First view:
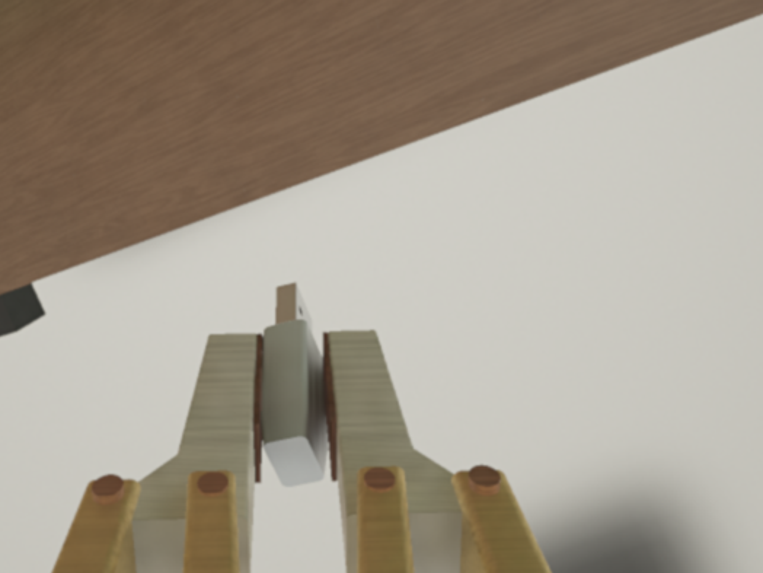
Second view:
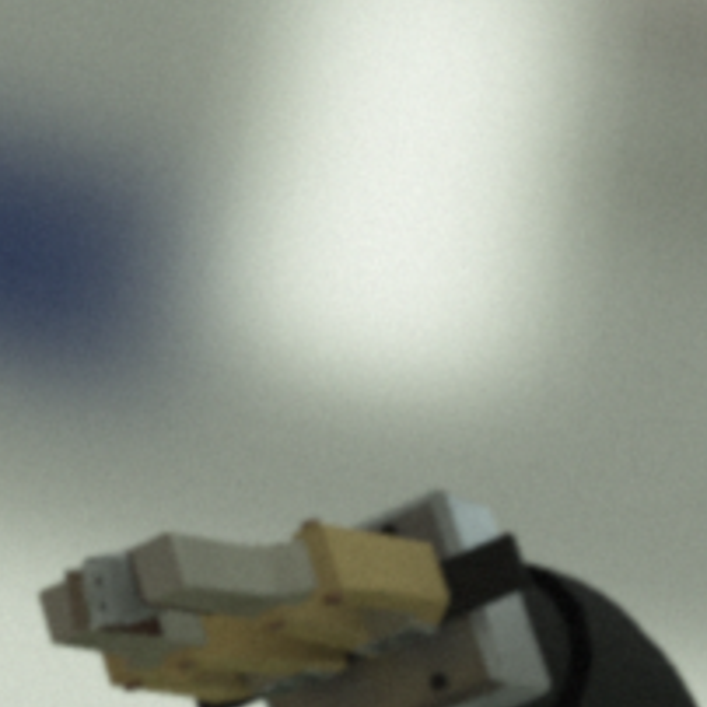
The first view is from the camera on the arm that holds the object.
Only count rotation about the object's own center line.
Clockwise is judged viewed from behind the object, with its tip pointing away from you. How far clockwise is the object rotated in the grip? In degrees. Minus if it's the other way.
-17

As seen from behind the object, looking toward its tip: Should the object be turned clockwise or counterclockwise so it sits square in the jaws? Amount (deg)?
17° clockwise

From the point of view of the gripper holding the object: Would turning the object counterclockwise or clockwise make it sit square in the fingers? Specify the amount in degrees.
17° clockwise

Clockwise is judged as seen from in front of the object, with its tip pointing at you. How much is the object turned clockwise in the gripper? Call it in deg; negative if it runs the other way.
17
